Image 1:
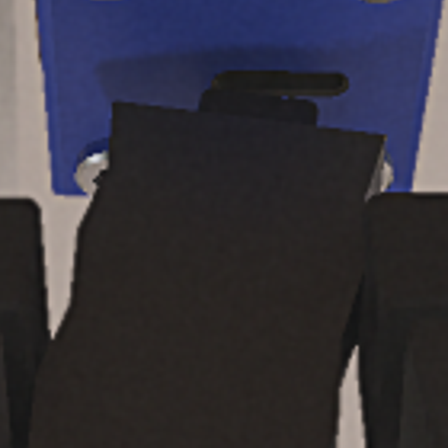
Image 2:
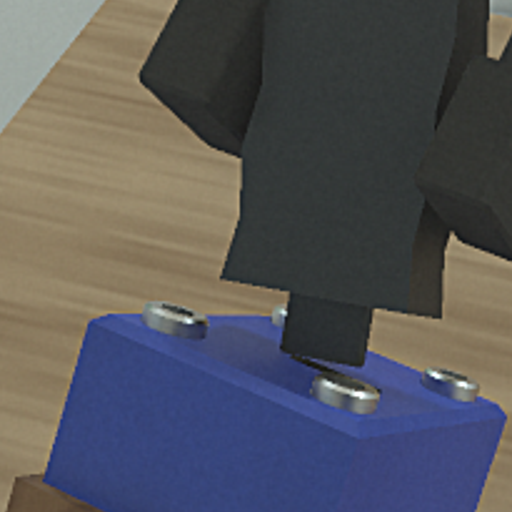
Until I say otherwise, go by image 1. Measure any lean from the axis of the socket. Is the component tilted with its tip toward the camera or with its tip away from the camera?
It's tilted 4° with its tip away from the camera.
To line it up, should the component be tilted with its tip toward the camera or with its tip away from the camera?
Tilt it 4° with its tip toward the camera.
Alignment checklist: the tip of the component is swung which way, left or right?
right
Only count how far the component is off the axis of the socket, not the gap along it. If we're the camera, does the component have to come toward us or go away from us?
toward us
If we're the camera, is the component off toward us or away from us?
away from us
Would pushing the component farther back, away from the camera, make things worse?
Yes
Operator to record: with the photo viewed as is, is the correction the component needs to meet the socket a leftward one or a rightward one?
Rightward
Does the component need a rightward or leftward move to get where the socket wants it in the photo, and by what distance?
Rightward, 1.6 mm
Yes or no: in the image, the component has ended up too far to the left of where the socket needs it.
Yes
